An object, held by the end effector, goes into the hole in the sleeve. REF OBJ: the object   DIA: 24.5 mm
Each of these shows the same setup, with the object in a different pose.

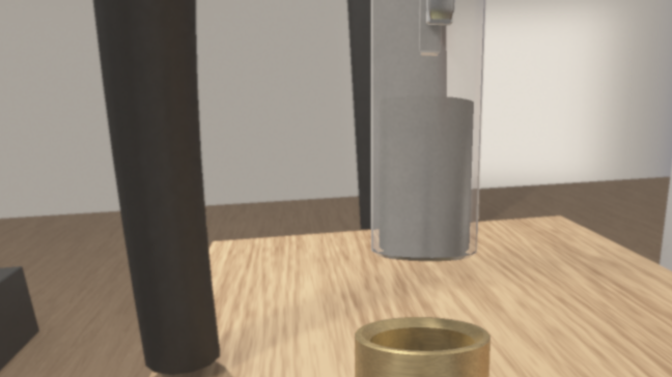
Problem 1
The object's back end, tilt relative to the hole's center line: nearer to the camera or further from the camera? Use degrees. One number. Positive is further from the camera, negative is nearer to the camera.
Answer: 0
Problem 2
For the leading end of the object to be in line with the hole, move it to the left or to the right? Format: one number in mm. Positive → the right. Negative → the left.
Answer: 0.0
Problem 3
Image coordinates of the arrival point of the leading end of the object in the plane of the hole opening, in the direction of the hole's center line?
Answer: [422, 332]
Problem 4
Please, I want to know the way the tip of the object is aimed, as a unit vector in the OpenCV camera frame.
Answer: [-0.02, 0.98, 0.18]

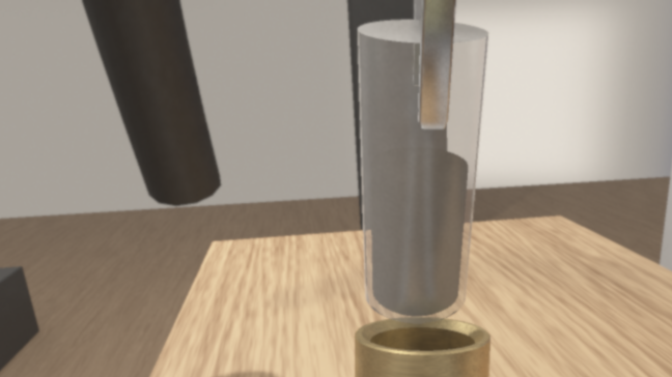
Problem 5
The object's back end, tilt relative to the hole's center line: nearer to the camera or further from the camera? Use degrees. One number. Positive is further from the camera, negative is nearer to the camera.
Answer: -22
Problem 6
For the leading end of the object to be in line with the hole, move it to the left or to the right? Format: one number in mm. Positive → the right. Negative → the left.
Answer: 1.9
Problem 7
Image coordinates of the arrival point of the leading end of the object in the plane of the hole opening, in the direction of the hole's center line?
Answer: [414, 326]
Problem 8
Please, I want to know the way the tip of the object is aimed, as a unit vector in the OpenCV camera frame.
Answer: [-0.03, 0.84, 0.54]

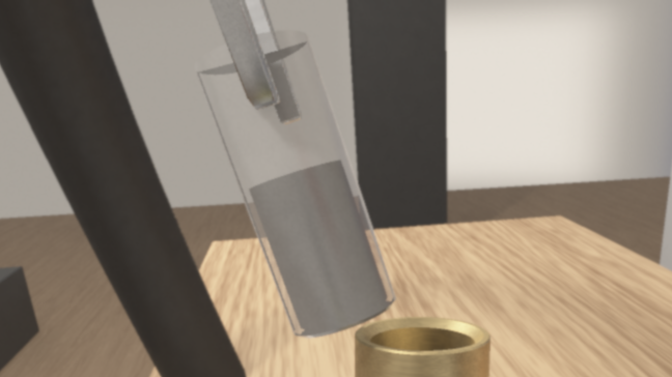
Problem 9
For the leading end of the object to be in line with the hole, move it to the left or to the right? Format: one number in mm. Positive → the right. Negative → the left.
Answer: 17.7
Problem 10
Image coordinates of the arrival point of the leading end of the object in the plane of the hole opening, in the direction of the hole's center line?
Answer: [346, 336]
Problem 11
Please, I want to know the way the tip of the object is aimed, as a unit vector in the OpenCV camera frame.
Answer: [0.31, 0.94, 0.18]

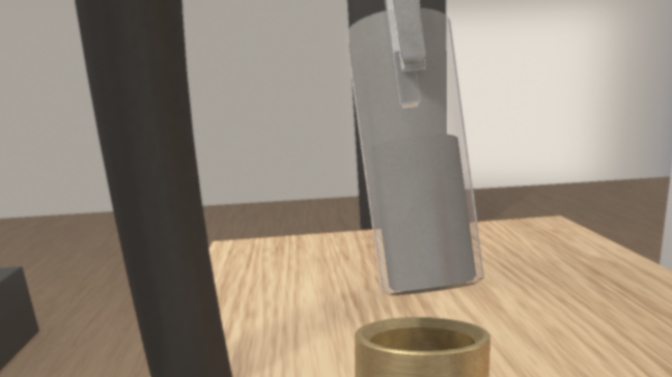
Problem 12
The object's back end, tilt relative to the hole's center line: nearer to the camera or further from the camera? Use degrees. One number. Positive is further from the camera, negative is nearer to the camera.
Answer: 8
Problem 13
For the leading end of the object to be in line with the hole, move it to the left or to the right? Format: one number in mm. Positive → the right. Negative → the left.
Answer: -2.4
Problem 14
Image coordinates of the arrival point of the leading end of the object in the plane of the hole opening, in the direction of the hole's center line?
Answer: [432, 331]
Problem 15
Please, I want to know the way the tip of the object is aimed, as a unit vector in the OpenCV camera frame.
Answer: [0.14, 0.99, 0.04]

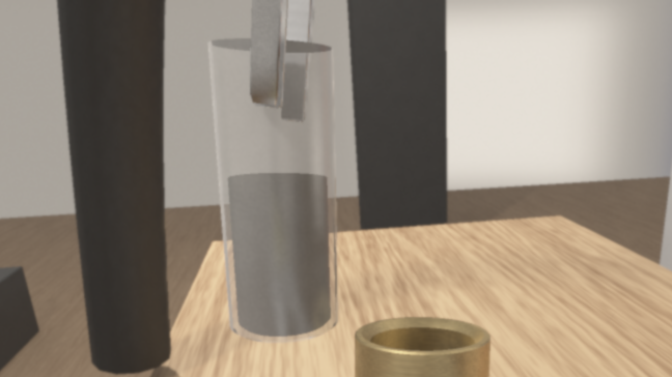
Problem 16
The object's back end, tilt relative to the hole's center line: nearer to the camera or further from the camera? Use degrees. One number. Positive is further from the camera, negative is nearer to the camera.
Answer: -6
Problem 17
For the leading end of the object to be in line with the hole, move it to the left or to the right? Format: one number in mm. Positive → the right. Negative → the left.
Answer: 32.0
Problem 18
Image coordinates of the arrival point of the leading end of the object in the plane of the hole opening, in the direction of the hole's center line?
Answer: [285, 333]
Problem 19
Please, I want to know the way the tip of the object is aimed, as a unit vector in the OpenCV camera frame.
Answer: [-0.02, 0.96, 0.28]

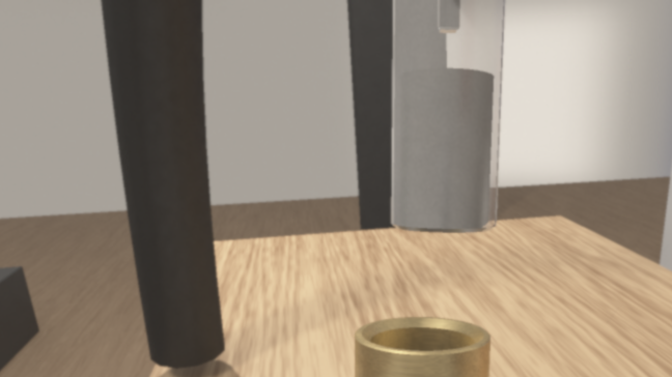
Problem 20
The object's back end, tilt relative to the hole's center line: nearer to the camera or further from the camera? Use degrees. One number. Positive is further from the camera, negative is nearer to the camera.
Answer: 0
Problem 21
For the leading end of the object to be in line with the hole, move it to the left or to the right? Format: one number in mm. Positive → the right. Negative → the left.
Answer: -4.4
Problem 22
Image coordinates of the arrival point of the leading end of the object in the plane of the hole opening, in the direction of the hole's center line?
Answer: [441, 330]
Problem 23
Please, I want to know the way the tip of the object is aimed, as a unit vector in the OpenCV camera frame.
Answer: [-0.02, 0.98, 0.18]

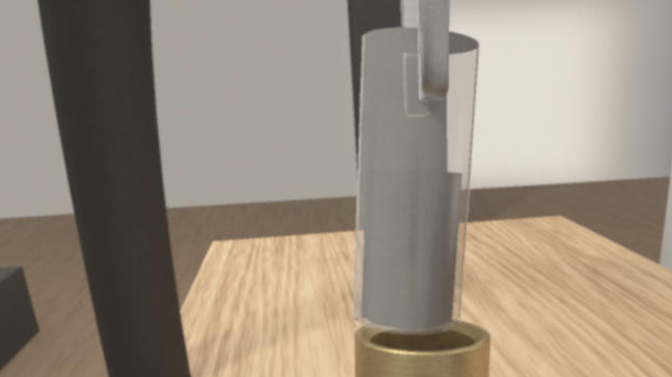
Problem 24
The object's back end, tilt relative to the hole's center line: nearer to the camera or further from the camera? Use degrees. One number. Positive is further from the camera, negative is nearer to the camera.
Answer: 0
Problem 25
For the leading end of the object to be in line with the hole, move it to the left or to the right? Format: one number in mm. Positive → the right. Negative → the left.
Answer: 3.8
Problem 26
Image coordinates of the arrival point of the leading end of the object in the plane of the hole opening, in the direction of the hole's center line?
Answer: [406, 337]
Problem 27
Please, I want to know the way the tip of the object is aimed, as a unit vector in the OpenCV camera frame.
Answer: [-0.06, 0.98, 0.18]

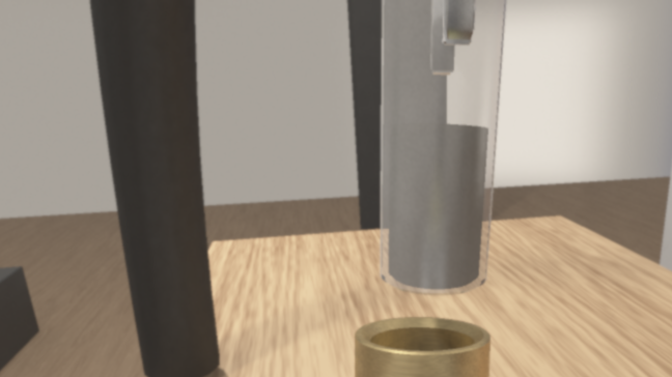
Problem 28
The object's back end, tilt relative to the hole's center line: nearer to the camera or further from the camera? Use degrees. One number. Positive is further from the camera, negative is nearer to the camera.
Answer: -8
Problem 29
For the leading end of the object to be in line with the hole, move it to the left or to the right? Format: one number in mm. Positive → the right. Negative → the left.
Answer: -2.2
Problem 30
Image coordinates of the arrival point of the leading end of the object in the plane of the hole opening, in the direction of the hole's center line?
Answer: [432, 335]
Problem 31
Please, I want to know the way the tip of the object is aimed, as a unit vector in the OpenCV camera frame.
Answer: [-0.03, 0.95, 0.32]
